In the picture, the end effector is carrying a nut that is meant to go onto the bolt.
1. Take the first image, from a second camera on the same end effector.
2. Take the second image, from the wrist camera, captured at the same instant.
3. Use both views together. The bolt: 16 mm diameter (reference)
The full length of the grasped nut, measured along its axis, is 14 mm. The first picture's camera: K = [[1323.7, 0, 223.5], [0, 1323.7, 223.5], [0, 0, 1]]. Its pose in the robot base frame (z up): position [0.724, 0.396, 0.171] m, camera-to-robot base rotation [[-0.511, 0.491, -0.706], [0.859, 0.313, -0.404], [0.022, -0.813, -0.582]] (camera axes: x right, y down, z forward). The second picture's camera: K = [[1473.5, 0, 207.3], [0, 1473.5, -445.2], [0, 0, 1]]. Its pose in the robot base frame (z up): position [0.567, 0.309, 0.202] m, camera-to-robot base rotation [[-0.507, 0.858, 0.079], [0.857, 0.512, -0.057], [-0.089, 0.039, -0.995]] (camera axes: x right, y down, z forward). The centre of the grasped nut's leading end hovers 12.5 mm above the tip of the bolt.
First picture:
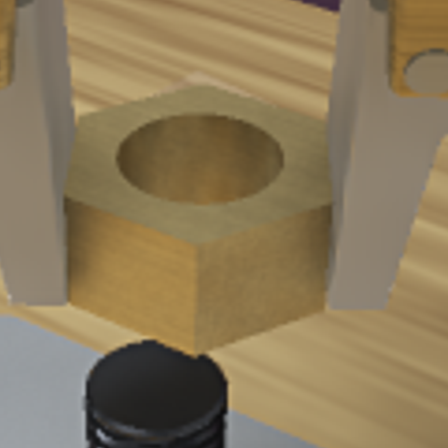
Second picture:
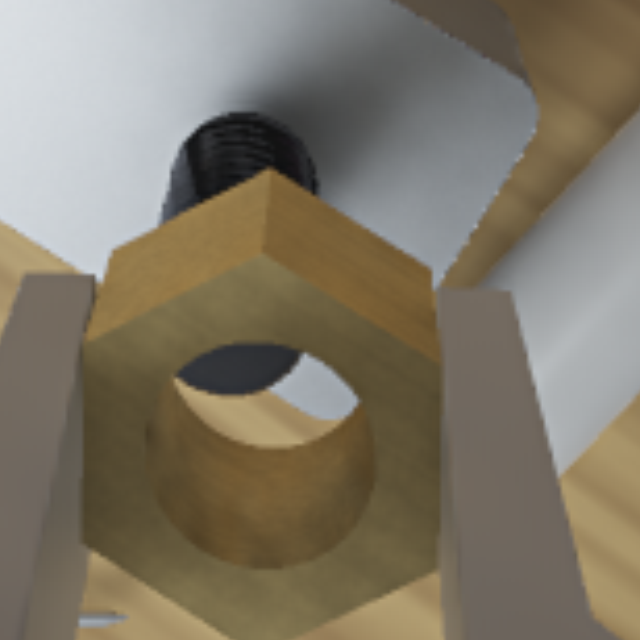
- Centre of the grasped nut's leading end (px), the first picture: x=198, y=265
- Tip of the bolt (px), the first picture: x=156, y=383
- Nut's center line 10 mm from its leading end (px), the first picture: x=199, y=186
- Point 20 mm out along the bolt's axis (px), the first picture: x=154, y=233
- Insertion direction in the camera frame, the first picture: [-0.02, 0.81, 0.58]
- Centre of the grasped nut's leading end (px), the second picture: x=268, y=346
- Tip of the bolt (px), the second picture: x=226, y=316
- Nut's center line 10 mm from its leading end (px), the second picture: x=262, y=424
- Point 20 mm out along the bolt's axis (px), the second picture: x=206, y=461
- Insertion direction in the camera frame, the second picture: [0.09, -0.04, 1.00]
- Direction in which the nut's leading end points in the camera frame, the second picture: [0.09, -0.04, 1.00]
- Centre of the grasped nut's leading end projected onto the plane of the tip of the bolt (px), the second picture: x=275, y=266
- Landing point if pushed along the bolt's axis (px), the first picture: x=197, y=354
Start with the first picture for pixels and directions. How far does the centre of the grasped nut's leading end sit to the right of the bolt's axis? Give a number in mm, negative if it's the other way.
+4.5
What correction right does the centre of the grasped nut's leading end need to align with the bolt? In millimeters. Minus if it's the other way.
-4.5
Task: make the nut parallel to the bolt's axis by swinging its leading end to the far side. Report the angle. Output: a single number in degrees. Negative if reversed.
0
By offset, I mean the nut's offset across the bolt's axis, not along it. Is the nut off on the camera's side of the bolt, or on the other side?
the other side
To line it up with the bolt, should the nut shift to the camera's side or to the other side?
the camera's side
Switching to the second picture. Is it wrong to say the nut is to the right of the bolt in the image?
No
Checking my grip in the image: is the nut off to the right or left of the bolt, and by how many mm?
Right, 3.8 mm
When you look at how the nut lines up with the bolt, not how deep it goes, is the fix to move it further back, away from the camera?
Yes
